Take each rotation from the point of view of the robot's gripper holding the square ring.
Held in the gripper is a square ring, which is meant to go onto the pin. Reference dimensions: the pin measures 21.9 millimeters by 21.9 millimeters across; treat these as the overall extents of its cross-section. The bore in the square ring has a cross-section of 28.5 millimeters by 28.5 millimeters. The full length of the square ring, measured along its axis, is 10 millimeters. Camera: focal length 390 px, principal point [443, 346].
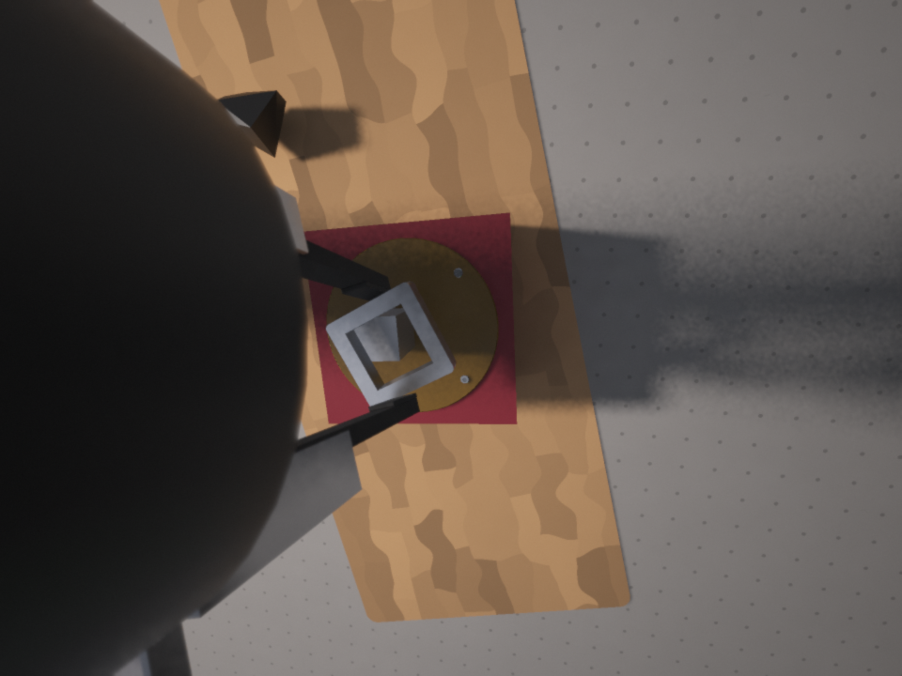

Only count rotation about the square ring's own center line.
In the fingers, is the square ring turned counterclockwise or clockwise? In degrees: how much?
11.8 degrees counterclockwise
